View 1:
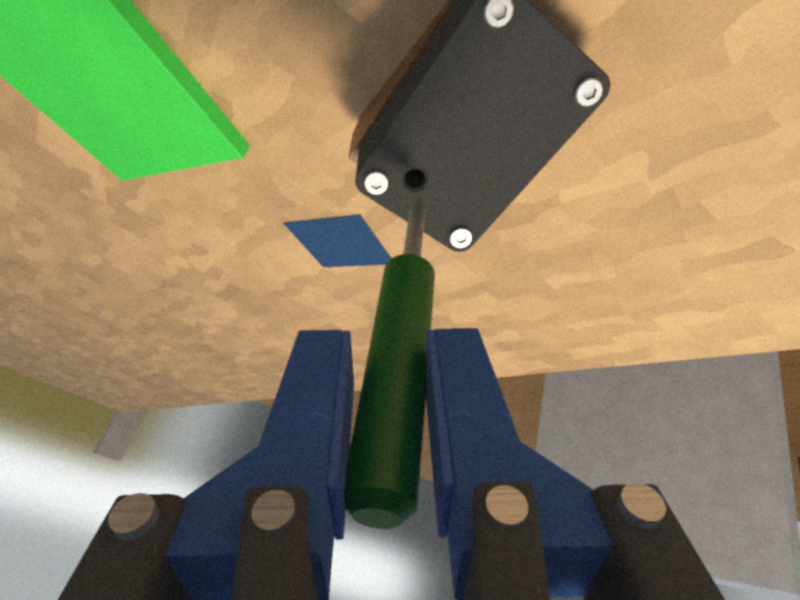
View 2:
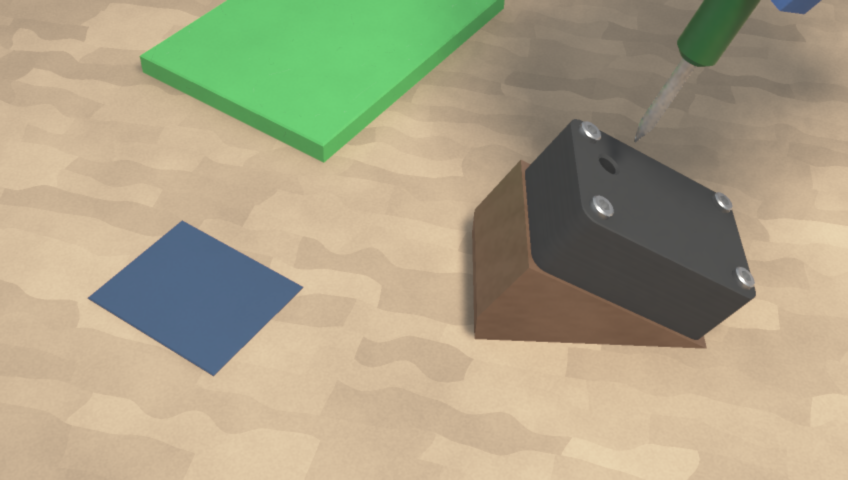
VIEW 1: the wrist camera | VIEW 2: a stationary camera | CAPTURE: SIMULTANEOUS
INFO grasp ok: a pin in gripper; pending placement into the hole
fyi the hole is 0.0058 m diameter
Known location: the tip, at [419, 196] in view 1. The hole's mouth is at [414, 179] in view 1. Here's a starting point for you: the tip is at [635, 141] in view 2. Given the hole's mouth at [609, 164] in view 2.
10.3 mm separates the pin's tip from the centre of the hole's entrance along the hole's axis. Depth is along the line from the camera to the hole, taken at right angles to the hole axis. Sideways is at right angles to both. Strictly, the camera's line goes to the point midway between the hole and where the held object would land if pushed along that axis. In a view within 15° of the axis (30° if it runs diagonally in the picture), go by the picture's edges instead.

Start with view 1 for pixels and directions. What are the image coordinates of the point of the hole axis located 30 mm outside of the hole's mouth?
[421, 232]
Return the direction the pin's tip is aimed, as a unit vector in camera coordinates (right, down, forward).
[0.10, -0.70, 0.71]
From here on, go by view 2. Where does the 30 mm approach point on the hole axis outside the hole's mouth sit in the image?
[685, 88]
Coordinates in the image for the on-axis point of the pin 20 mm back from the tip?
[674, 83]
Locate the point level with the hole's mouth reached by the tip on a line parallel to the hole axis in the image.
[609, 166]
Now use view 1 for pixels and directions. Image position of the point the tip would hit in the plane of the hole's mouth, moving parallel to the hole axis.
[417, 180]
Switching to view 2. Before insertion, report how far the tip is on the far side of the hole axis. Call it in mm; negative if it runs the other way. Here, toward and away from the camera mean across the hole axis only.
-0.5
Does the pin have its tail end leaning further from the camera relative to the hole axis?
No
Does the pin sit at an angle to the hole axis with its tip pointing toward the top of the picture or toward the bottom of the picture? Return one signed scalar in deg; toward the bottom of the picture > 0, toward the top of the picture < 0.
10
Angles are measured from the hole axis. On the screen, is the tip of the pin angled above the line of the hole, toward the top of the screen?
No
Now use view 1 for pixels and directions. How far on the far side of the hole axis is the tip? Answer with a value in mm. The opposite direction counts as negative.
0.3
